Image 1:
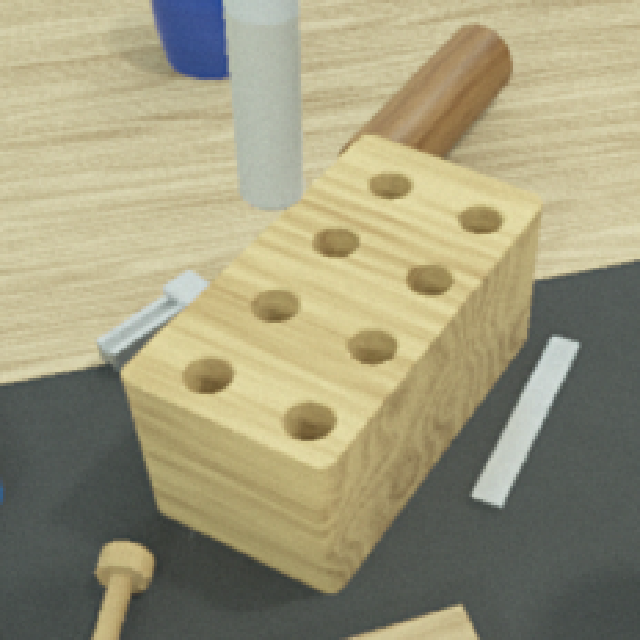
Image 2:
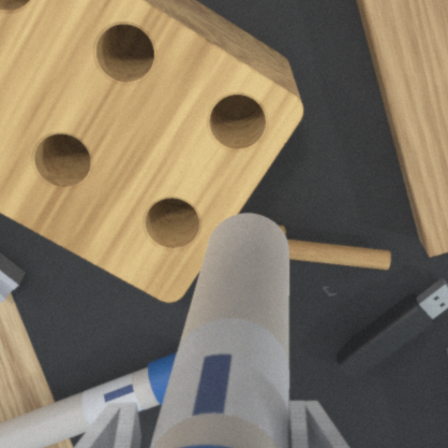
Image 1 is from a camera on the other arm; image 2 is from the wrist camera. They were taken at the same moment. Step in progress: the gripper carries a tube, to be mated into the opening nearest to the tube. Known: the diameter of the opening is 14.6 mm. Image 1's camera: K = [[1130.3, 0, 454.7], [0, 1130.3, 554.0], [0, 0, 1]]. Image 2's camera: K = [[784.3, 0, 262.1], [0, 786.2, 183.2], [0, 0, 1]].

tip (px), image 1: (271, 194)
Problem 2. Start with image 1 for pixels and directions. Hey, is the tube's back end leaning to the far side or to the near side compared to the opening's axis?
far side
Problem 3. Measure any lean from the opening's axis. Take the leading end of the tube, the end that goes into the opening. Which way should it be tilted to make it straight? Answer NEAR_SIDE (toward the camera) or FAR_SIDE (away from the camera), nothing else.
FAR_SIDE
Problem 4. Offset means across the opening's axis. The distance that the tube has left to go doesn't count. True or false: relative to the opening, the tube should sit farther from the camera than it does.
True
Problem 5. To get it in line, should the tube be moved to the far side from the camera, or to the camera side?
To the far side from the camera, 2 mm.
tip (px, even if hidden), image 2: (248, 249)
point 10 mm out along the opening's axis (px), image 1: (306, 393)
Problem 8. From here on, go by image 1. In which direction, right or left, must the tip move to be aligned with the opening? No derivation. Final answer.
right
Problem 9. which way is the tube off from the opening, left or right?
left
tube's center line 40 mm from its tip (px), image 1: (262, 8)
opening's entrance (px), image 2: (237, 122)
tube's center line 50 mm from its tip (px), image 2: (225, 415)
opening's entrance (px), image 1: (308, 419)
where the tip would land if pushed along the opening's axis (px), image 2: (245, 134)
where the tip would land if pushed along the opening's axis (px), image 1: (296, 425)
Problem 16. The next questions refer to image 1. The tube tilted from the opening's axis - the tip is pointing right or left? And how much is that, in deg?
left, 3 degrees
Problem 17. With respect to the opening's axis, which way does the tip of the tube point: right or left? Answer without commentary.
left
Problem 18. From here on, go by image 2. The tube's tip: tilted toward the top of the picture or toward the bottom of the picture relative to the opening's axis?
down
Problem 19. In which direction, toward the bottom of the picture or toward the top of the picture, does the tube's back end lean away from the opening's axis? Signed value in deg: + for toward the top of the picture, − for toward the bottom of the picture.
2
